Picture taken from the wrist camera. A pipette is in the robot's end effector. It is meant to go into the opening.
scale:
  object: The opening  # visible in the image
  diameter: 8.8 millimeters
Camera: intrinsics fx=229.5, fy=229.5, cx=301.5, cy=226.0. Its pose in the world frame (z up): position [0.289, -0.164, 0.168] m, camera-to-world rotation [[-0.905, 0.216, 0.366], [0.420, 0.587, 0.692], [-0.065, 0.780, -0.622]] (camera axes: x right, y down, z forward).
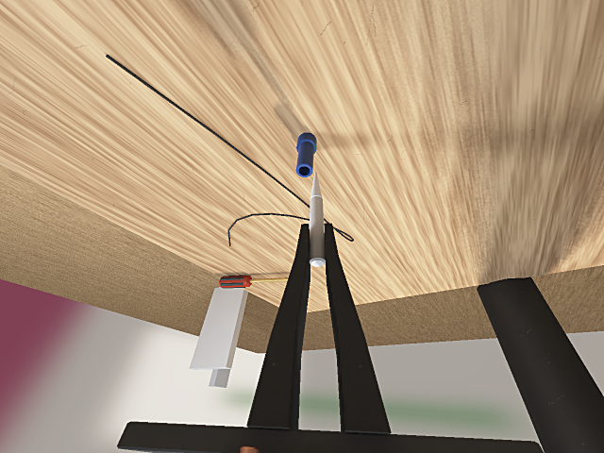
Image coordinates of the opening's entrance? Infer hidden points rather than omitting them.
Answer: (304, 171)
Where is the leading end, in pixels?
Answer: (315, 172)
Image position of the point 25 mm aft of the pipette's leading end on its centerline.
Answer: (316, 195)
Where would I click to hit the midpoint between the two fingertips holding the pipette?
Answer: (317, 237)
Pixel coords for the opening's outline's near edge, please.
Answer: (304, 166)
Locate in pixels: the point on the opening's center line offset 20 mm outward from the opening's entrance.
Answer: (302, 188)
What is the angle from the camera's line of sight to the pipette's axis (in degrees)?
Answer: 37
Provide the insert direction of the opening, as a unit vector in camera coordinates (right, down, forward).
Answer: [0.07, -0.78, 0.62]
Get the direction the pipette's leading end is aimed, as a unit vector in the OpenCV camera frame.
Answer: [0.03, -0.77, 0.64]
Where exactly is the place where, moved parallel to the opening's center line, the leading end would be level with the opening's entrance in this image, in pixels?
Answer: (315, 170)
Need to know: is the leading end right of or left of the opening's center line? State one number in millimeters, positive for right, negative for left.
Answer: 9
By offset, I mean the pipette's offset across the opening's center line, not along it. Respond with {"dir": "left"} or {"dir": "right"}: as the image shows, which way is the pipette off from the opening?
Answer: {"dir": "right"}
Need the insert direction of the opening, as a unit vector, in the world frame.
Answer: [0.00, 0.00, -1.00]
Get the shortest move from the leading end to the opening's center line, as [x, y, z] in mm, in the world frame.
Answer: [8.2, -3.0, 0.0]
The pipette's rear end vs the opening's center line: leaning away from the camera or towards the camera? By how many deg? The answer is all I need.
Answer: 1 degree towards
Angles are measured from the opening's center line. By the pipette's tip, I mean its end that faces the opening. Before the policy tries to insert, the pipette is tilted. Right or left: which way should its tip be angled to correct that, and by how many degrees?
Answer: Right, 2 degrees
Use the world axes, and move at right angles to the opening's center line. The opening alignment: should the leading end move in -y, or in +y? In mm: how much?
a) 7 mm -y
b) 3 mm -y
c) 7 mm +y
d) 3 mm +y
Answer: b
